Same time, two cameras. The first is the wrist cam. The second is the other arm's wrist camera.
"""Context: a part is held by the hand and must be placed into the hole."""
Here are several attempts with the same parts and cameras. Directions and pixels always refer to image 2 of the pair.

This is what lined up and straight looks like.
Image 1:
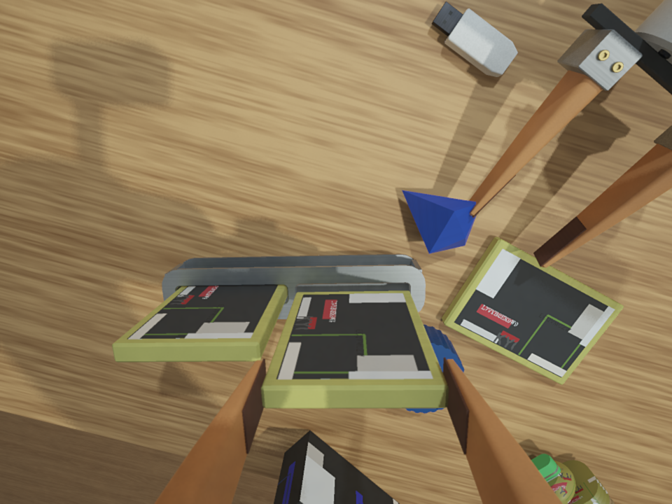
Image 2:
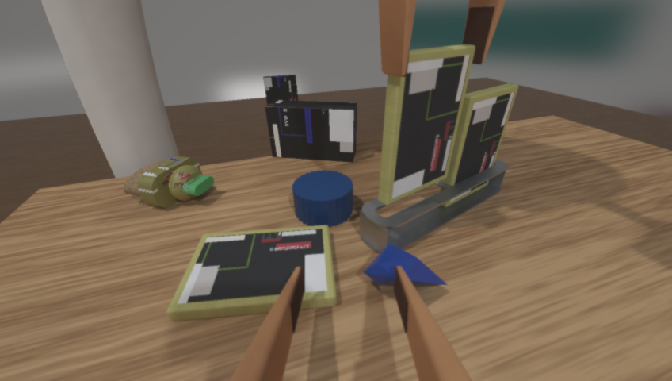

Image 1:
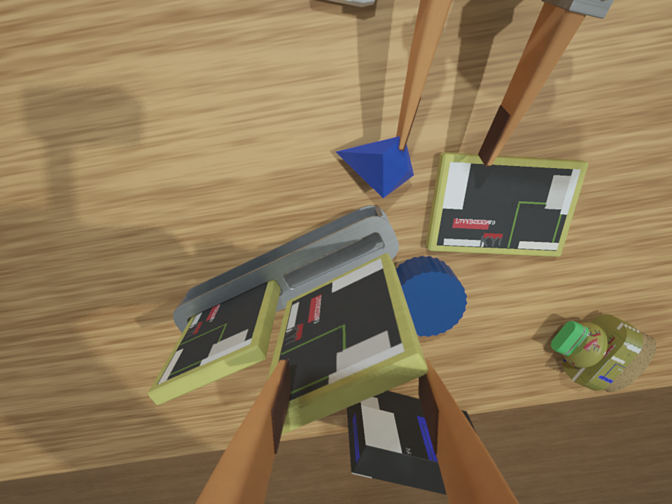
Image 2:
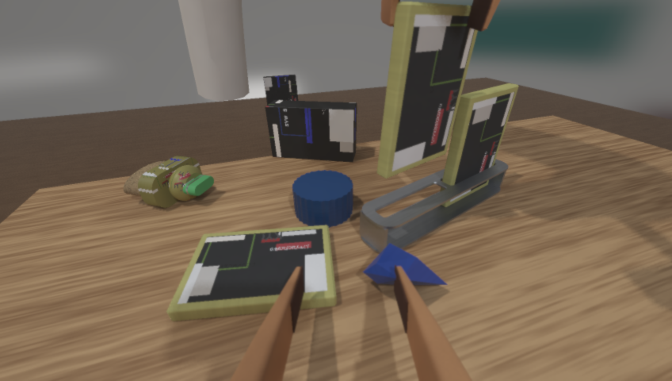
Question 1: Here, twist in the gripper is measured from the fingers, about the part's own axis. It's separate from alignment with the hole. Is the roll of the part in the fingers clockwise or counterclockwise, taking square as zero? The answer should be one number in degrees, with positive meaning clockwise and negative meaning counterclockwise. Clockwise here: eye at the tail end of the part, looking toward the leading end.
-27

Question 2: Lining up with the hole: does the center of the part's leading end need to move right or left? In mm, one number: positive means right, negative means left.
3.1

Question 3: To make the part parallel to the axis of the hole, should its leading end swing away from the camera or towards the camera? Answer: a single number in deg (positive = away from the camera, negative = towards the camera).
0
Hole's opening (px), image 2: (412, 198)
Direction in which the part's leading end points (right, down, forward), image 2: [-0.02, 0.84, 0.54]

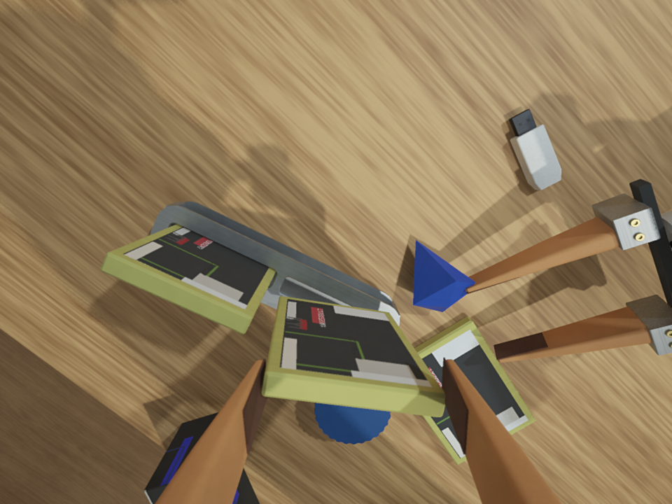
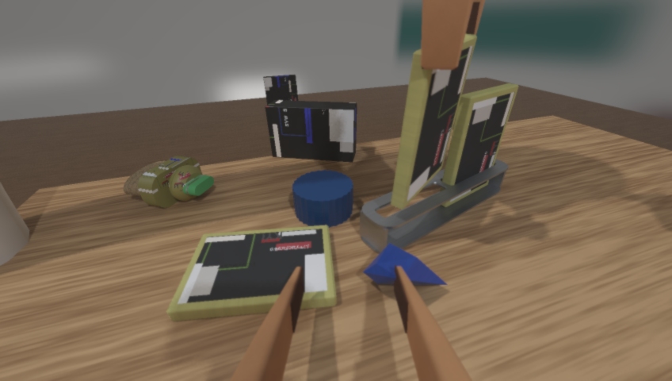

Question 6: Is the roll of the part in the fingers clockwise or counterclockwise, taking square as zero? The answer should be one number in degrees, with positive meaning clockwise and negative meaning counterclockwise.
12

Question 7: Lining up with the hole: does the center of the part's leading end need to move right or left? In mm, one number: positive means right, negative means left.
-2.4

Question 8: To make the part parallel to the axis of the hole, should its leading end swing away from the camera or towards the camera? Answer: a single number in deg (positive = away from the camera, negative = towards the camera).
-5
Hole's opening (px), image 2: (412, 198)
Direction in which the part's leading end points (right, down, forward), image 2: [0.00, 0.80, 0.61]

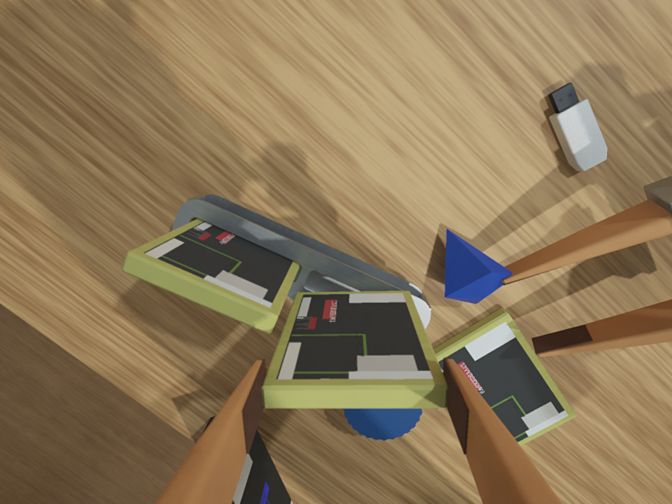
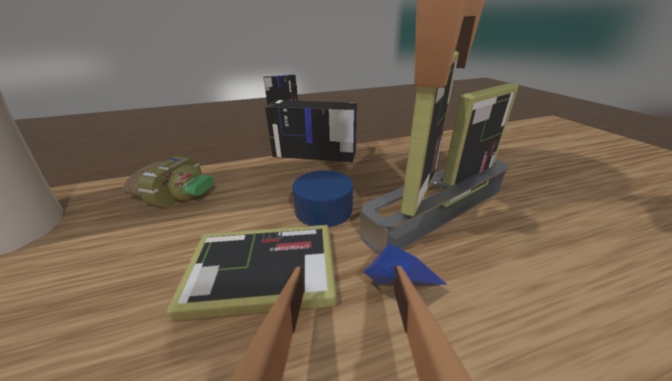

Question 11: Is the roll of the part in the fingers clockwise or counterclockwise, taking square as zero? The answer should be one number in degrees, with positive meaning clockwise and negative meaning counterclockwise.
0

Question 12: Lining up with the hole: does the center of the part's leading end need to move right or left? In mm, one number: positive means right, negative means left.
-4.2

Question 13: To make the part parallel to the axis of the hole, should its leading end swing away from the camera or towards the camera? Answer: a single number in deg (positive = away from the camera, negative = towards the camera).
0
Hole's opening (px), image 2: (412, 198)
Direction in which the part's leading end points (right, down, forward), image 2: [0.02, 0.85, 0.53]

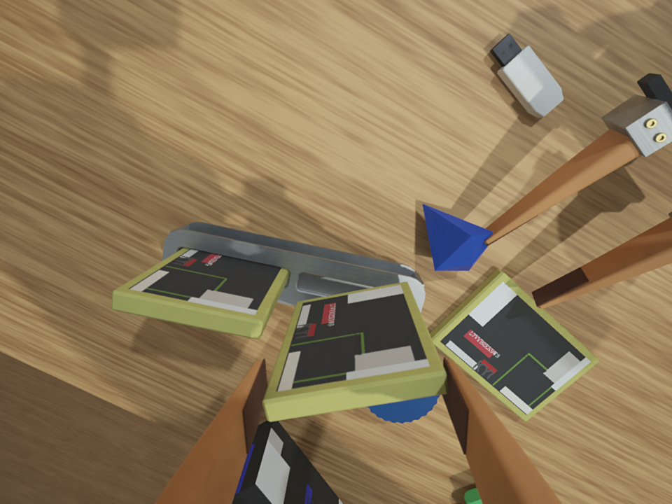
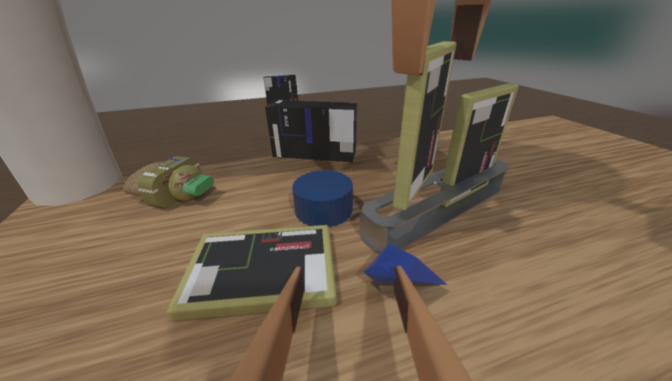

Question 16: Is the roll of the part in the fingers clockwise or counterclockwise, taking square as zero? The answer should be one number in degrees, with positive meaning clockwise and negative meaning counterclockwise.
-10

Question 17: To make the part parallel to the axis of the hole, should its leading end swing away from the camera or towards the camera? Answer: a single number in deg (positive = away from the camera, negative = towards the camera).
0
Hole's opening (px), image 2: (412, 198)
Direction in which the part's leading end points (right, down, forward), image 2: [0.02, 0.85, 0.53]
